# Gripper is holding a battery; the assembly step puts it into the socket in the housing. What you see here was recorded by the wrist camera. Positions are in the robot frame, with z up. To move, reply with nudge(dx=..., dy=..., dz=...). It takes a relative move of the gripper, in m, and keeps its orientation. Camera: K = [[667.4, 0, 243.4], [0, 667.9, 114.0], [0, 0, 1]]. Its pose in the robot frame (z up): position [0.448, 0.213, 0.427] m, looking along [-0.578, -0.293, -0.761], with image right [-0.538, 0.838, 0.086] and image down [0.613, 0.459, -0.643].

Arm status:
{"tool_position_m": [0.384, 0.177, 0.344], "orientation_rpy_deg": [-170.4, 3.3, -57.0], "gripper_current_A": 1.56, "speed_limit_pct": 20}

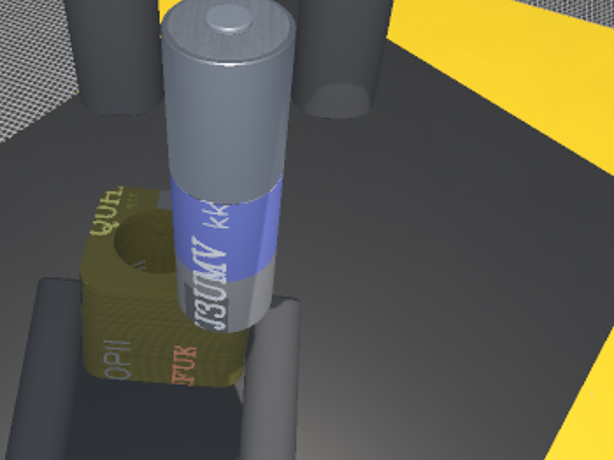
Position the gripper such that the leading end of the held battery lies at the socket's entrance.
nudge(dx=-0.006, dy=-0.022, dz=-0.008)
